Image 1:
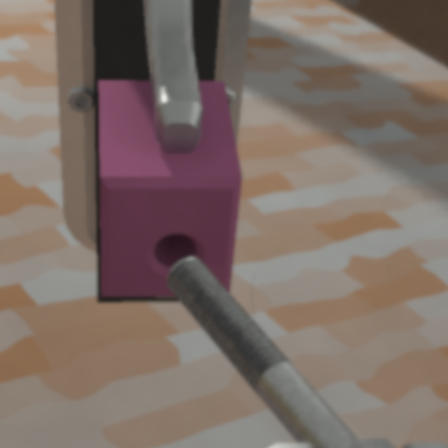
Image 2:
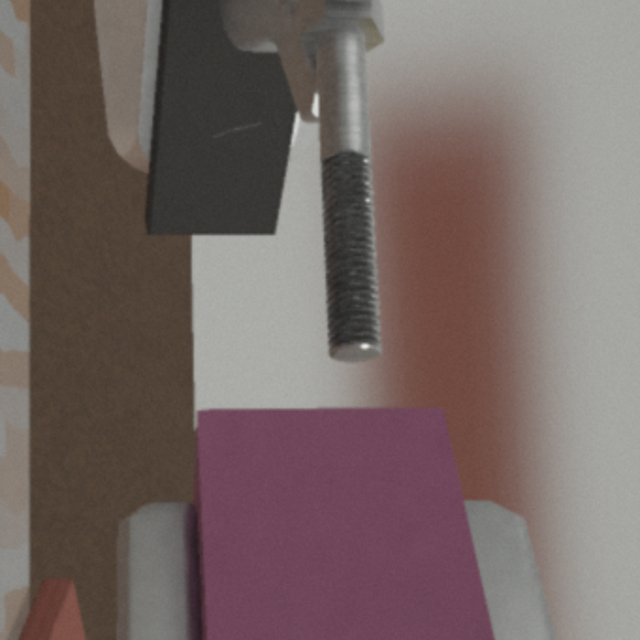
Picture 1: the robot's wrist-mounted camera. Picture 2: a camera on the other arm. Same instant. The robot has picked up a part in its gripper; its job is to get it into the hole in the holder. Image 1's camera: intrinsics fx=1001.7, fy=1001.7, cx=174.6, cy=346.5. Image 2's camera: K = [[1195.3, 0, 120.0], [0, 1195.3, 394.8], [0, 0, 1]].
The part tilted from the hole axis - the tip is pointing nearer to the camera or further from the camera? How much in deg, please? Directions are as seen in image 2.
Further, 25°
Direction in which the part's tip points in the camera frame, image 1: [-0.48, -0.62, 0.62]
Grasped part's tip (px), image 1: (184, 273)
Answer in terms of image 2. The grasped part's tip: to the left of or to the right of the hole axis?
Right
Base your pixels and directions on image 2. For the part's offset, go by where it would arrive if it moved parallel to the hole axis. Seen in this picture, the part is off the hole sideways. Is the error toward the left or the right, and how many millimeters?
Toward the right, 7.0 mm
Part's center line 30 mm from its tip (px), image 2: (341, 65)
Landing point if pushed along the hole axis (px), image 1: (177, 210)
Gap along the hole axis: 12.2 mm
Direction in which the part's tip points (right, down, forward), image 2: [-0.01, 0.96, -0.27]
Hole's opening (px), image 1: (175, 255)
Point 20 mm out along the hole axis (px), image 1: (186, 364)
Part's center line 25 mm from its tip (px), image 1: (305, 415)
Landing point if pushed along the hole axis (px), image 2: (372, 459)
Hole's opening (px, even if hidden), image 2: (287, 459)
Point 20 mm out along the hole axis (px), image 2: (270, 296)
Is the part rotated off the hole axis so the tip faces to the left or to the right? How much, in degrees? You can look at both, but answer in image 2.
Left, 5°
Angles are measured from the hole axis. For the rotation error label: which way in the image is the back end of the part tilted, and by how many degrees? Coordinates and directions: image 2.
Right, 5°
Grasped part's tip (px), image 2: (355, 354)
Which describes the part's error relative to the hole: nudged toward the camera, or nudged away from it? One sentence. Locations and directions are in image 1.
It's nudged toward the camera.
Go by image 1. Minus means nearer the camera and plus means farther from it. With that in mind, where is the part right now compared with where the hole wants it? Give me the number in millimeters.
-7.1 mm
